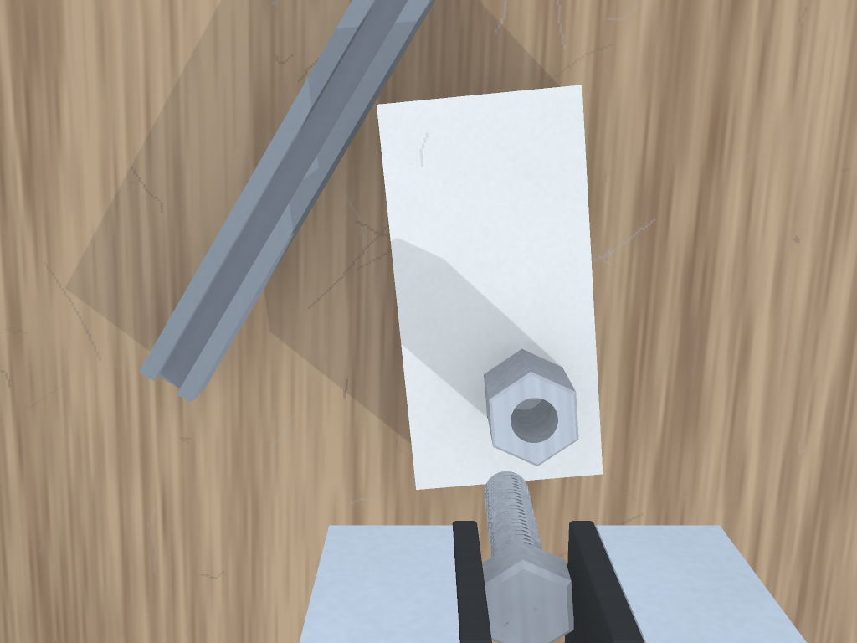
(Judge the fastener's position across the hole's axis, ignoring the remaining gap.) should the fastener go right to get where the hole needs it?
yes
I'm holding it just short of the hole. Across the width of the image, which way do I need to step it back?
To the right.
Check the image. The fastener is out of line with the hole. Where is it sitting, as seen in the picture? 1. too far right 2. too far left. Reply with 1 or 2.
2
